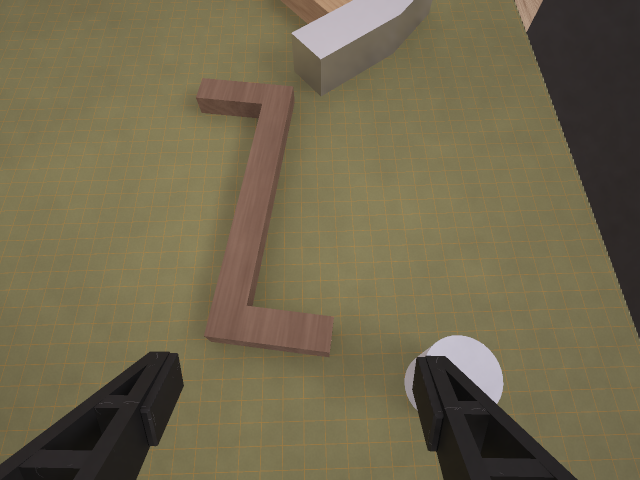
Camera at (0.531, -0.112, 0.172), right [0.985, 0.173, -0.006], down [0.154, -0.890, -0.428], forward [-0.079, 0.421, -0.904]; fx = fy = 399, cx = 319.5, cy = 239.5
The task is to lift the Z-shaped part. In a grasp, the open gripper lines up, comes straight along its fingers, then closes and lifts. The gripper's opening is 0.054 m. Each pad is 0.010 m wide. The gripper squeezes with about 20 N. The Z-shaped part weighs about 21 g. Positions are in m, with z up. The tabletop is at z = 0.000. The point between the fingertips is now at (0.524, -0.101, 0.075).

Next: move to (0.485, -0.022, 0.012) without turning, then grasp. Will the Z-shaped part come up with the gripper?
Yes

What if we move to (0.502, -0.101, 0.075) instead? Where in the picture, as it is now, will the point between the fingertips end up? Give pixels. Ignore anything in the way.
(207, 354)

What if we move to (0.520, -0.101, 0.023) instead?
(296, 388)

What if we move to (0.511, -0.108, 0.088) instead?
(226, 384)

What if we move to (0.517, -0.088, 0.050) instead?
(288, 333)

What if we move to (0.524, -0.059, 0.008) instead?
(325, 290)

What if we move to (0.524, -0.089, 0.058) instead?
(309, 333)

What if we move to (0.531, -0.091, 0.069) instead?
(334, 338)
